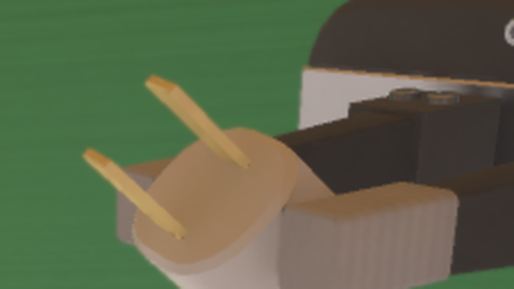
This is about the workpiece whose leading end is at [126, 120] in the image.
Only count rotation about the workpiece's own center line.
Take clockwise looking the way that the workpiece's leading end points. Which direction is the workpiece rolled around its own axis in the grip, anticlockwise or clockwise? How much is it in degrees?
Anticlockwise, 10 degrees
